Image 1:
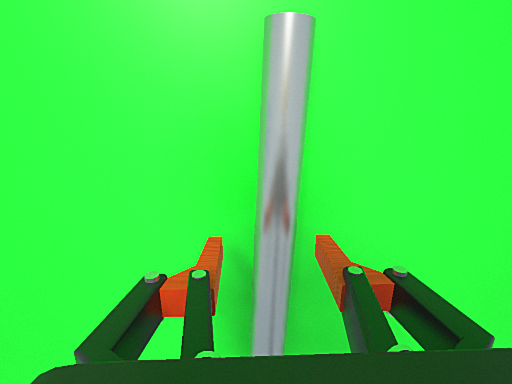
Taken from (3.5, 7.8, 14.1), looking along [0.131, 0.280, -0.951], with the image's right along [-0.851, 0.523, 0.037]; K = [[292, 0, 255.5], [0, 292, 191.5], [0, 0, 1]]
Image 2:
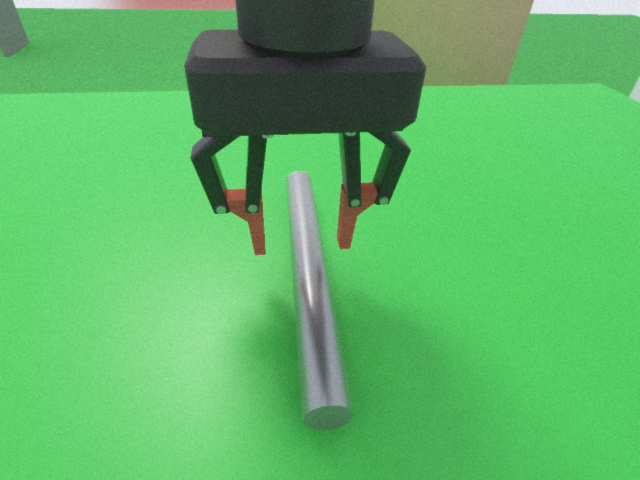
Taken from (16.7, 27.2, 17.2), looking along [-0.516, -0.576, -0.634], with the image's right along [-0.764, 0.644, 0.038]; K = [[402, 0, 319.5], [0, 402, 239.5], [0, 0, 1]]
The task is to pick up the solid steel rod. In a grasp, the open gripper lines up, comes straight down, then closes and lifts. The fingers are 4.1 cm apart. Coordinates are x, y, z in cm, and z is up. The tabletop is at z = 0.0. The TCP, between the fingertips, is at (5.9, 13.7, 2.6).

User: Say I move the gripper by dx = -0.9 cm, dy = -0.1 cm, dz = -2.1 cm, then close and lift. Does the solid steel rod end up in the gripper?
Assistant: Yes

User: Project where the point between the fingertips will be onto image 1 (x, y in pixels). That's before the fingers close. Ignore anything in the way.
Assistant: (279, 216)

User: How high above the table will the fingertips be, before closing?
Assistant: 0.4 cm
